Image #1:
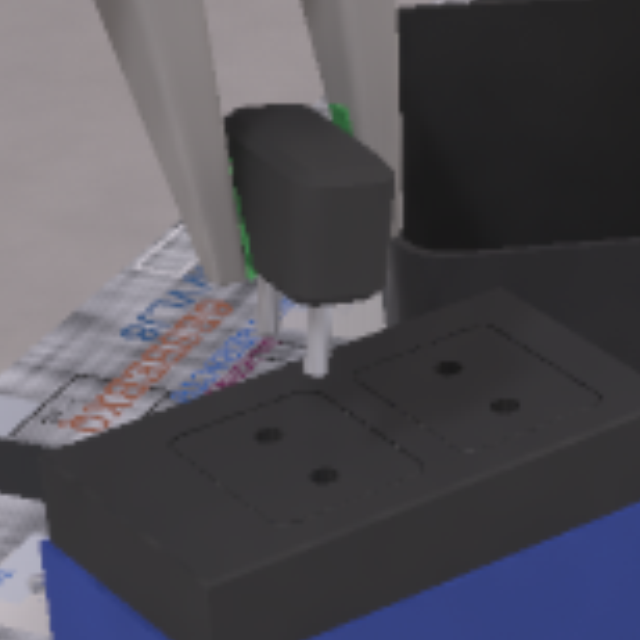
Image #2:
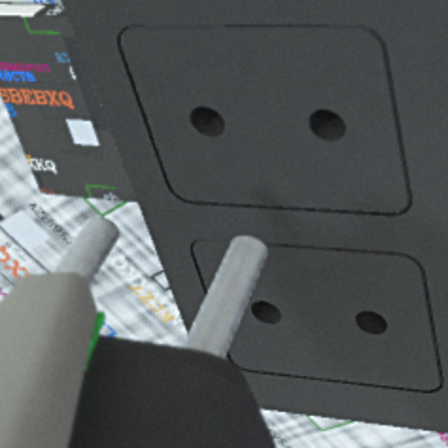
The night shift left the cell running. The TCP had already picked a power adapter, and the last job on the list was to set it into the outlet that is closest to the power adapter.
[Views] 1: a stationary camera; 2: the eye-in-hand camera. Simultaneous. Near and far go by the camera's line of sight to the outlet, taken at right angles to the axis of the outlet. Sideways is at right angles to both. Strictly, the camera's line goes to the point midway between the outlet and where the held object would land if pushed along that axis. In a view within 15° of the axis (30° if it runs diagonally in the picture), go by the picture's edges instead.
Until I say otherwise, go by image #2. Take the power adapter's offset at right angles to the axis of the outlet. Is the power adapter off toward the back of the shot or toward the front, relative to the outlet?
Toward the back
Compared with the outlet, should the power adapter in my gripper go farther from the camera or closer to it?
It should go closer to the camera.
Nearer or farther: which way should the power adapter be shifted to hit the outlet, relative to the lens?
Nearer
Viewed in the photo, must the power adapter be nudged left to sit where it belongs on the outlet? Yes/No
No
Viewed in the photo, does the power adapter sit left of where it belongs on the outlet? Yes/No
Yes
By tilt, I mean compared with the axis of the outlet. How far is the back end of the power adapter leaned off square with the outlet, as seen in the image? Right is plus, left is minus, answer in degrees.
7°
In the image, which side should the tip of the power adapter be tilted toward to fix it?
Right
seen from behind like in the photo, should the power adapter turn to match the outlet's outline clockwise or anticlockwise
anticlockwise
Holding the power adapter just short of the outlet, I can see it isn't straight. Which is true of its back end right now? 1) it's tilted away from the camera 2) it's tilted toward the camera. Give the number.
1
